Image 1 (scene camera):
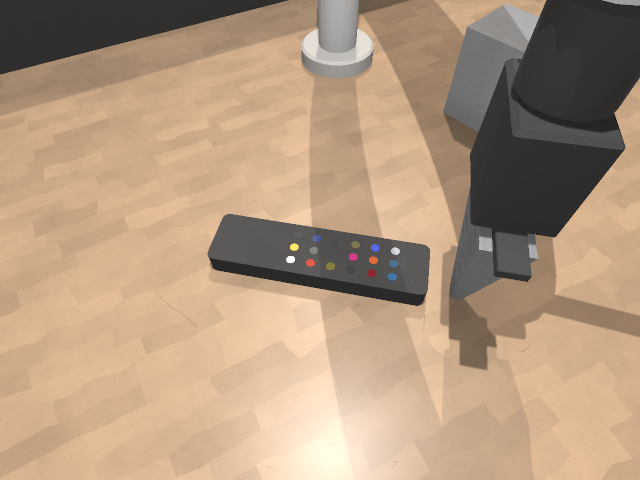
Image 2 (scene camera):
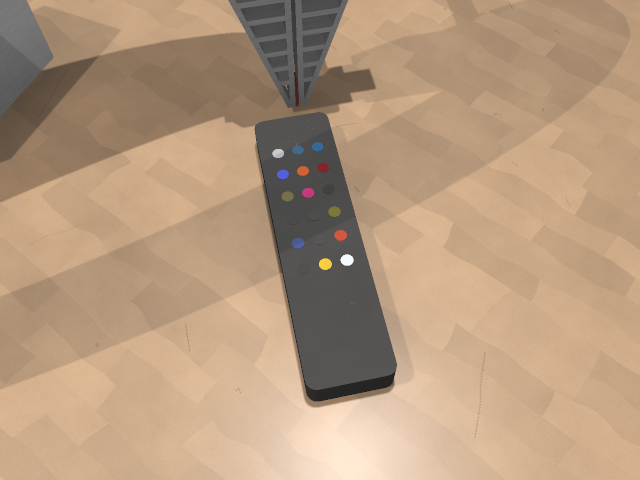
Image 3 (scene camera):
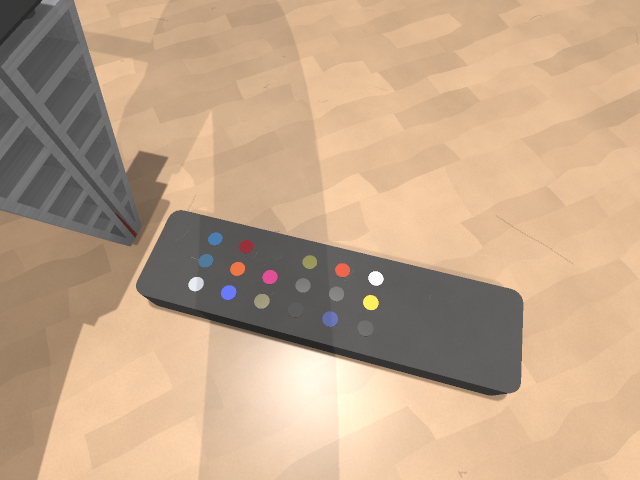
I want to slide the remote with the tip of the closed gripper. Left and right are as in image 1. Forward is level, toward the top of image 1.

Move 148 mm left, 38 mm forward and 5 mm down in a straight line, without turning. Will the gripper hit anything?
Yes
